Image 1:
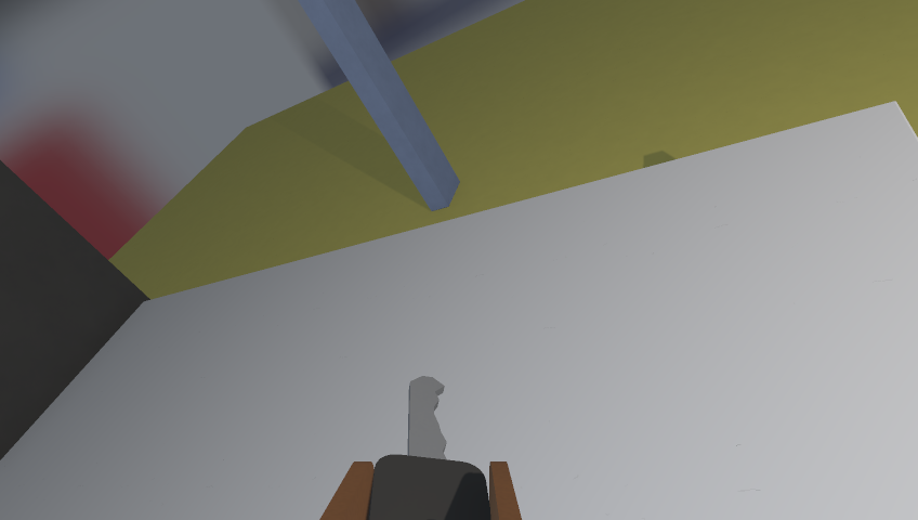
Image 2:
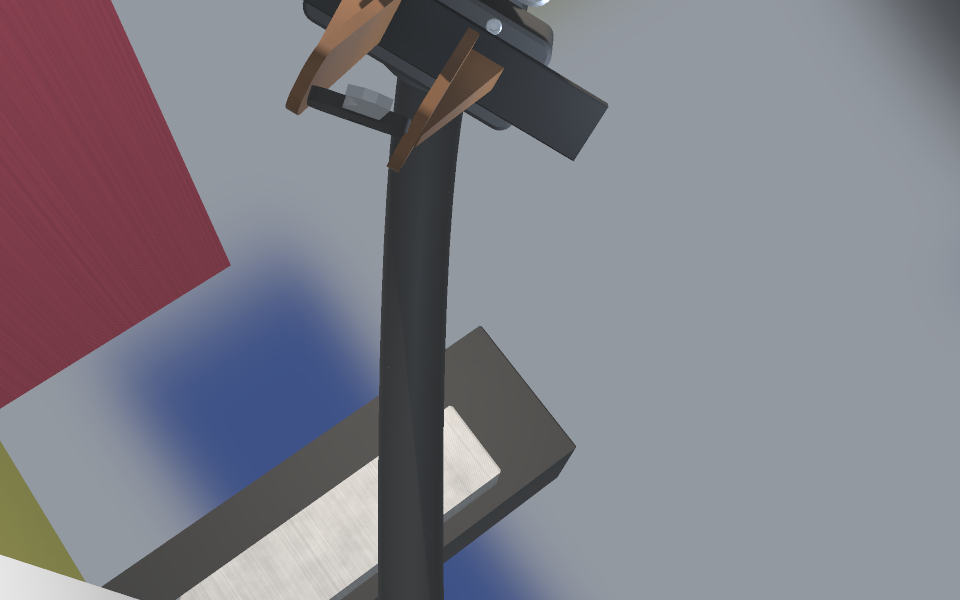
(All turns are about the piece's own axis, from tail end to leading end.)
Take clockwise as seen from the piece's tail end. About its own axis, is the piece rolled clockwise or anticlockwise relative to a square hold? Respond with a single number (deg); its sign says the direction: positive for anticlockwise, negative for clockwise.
-12
